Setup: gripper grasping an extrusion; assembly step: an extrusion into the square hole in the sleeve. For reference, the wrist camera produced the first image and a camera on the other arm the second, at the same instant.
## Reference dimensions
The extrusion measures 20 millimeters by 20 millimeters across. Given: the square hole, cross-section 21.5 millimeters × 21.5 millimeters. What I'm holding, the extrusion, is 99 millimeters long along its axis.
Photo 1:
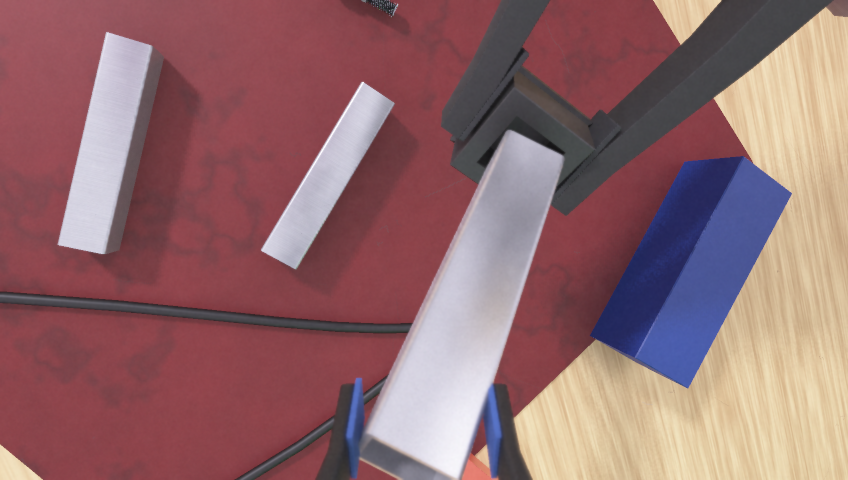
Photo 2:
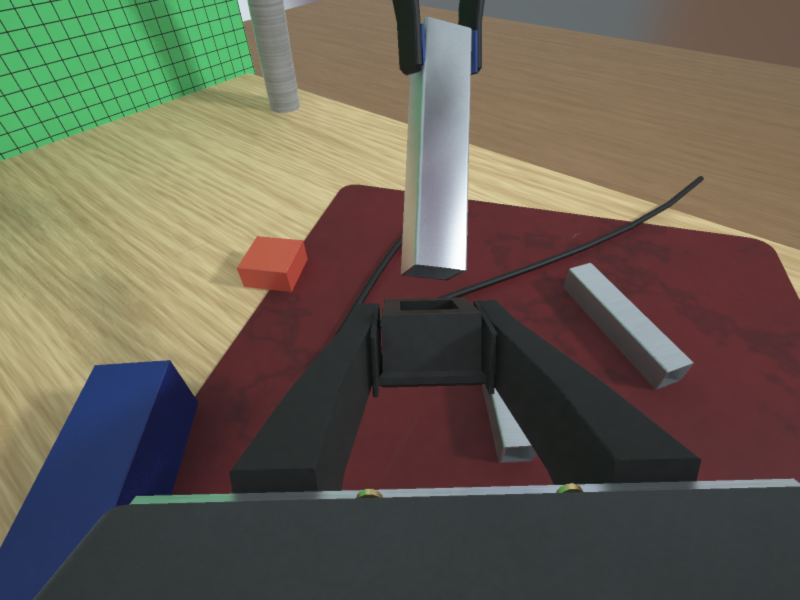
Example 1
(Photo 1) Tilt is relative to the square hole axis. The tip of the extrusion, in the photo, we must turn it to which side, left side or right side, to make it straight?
left
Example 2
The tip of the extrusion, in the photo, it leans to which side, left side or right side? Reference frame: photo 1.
right
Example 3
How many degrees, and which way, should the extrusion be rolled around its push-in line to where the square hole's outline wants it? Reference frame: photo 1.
15° clockwise.
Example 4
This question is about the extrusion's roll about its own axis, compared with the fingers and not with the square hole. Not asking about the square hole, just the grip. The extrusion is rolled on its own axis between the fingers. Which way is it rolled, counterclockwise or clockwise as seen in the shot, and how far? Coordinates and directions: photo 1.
Clockwise, 16°
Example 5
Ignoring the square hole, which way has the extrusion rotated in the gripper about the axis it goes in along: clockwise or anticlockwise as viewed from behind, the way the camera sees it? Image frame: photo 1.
clockwise
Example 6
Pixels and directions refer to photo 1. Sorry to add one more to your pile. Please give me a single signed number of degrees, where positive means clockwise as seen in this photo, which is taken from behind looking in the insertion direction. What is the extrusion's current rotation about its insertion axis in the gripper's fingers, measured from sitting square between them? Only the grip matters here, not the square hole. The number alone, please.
16
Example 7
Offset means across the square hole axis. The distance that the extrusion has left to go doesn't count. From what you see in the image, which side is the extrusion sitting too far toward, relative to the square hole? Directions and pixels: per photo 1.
The right
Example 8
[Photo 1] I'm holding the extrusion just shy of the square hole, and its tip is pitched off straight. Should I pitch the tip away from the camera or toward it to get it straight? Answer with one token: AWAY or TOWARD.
AWAY
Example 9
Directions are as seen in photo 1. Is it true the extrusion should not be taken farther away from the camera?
No
